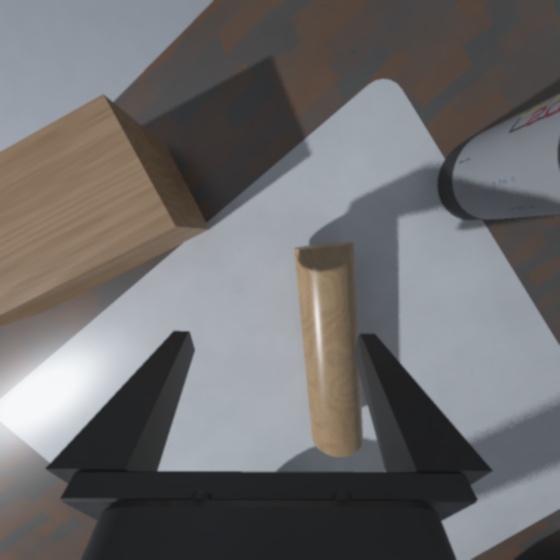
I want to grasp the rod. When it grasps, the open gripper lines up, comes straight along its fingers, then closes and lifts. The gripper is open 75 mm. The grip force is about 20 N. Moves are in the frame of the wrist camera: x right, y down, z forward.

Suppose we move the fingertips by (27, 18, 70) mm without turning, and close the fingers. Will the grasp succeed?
Yes.

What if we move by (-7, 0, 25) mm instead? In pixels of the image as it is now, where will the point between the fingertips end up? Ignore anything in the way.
(263, 329)

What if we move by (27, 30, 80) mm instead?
(310, 353)

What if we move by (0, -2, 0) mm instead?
(274, 337)

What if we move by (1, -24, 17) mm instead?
(276, 287)
